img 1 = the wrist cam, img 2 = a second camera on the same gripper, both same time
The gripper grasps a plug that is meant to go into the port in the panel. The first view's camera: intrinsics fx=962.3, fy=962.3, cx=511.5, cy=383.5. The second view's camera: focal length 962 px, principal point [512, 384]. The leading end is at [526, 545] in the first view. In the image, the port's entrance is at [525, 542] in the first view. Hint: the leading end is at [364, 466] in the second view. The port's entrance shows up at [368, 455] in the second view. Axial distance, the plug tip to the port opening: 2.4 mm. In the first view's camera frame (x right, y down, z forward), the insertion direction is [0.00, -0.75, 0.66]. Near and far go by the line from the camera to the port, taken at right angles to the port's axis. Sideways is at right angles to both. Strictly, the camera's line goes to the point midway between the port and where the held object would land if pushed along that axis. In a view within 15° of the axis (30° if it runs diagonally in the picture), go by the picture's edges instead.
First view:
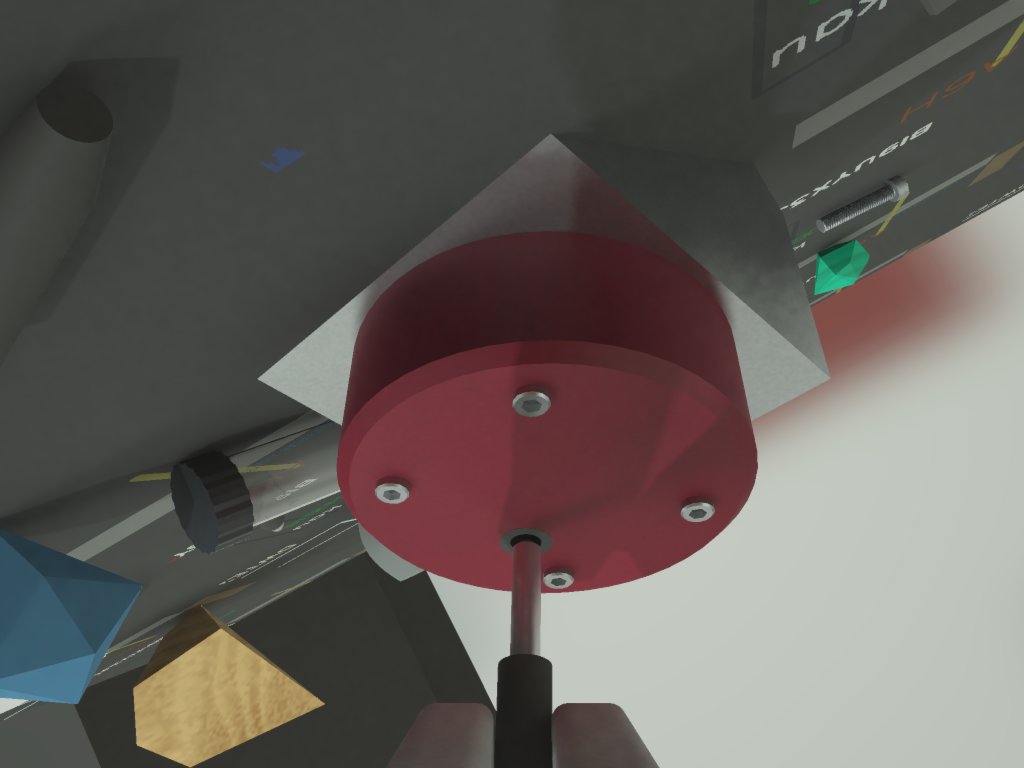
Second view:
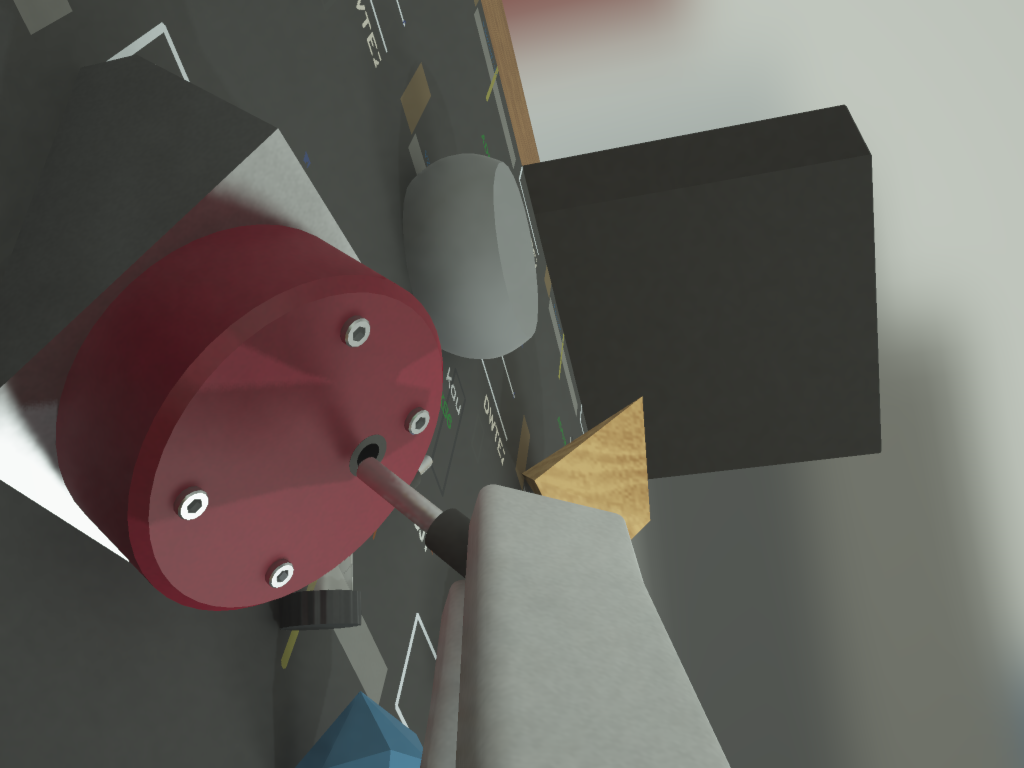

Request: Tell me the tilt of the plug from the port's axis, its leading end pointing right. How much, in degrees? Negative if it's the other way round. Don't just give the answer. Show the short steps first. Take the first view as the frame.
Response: Leading end at [526, 545]
30 mm back along its center line: [523, 759]
If it were straight, that would be at [528, 759]
The difference has a component of 4.8 px left
At about 8.28 px/mm, that's 4.8 / 8.28 = 0.6 mm
Its tail end leans asin(0.6 / 30) = 1° that way, so its leading end points right
So: 1
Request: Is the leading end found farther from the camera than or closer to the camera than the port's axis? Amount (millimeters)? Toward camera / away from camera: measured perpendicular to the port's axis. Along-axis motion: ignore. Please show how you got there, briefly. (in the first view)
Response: The first view: leading end at [526, 545], port at [525, 542]
The second view: leading end at [364, 466], port at [368, 455]
Let g be the gap along the axis, d the offset away from the first view's camera, and s the offset to the right in the first view
s ≈ 0.1 mm
In the first view it looks 0.5 mm out along the axis: 0.85 g + 0.53 d = 0.5
In the second view it looks 1.7 mm across the axis (down is positive): -0.61 d - 0.79 s = 1.7
Solving: g = 2.4 mm, d = -2.9 mm
So: 2.9 mm closer
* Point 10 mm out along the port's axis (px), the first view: [526, 604]
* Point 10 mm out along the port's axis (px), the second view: [409, 487]
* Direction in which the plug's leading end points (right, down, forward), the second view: [-0.72, -0.47, 0.51]
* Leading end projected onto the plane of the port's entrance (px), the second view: [354, 458]
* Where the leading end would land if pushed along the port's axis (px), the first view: [526, 531]
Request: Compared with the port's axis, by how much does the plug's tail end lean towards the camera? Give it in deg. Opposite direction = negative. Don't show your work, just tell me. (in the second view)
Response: -1
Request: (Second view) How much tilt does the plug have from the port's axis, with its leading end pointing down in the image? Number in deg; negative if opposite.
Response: -1
